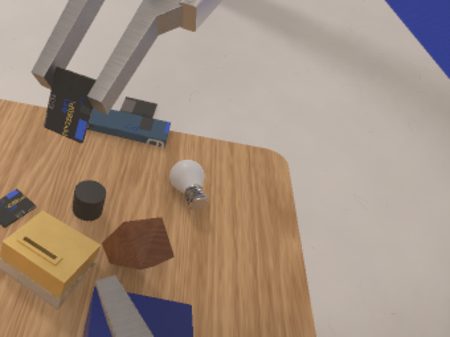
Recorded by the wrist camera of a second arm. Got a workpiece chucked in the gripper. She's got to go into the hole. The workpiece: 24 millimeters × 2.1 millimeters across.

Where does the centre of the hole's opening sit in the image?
(39, 247)

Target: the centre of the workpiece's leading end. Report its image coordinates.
(63, 135)

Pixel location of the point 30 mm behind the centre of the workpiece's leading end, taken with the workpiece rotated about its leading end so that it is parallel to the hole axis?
(75, 79)

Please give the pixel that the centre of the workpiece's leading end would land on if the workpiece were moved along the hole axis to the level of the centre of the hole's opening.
(38, 245)

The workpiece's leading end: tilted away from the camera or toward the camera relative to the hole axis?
Toward

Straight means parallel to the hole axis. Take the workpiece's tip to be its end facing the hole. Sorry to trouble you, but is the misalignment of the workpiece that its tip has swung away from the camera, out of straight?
No

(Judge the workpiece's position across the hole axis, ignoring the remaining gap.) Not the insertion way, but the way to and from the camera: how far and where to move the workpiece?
1.9 mm closer to the camera

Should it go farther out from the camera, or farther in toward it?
Farther in toward the camera, 1.9 mm.
